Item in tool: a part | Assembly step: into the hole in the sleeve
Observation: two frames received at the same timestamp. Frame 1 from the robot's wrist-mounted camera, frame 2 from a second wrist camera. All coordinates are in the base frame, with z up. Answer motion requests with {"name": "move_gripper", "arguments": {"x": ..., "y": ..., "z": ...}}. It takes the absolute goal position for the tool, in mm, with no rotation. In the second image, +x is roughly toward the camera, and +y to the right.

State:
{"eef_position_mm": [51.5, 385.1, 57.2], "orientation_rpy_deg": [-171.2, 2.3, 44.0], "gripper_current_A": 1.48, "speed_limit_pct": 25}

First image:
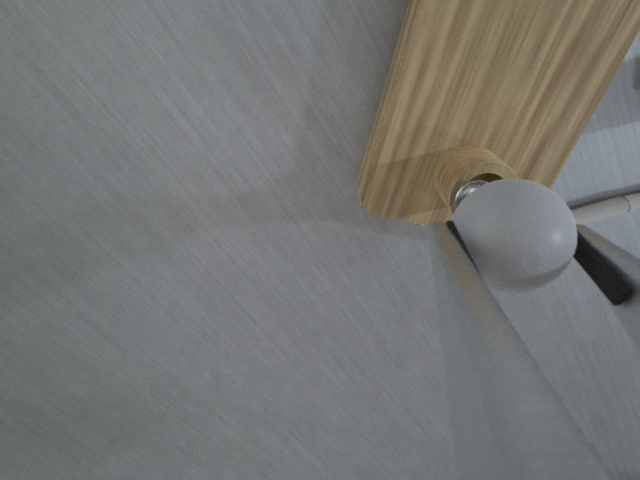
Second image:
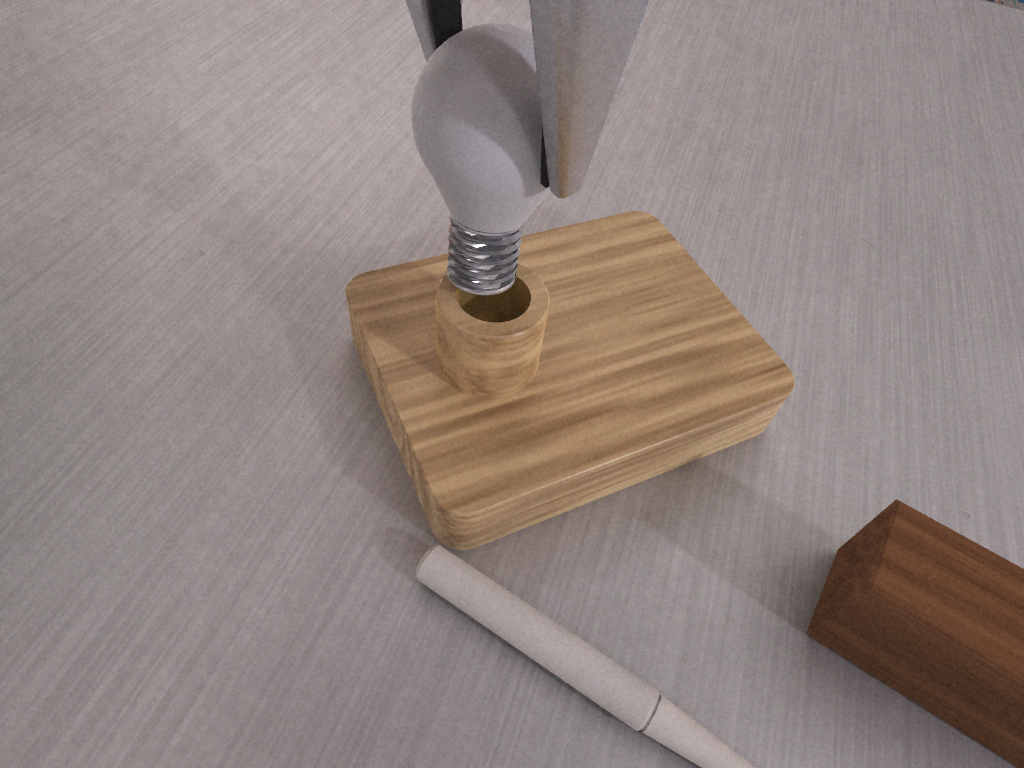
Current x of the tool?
51.5 mm
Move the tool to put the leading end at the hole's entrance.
{"name": "move_gripper", "arguments": {"x": 53.3, "y": 388.1, "z": 54.5}}
